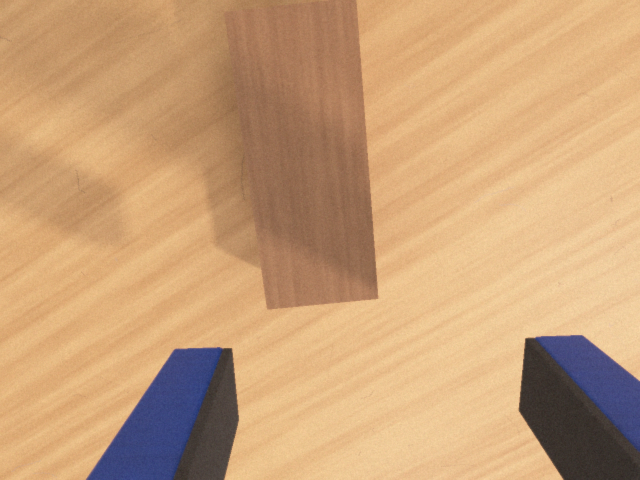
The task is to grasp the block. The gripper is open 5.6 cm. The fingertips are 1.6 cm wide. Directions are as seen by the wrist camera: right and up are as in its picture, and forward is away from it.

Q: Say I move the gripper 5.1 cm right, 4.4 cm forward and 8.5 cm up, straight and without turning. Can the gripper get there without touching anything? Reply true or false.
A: false
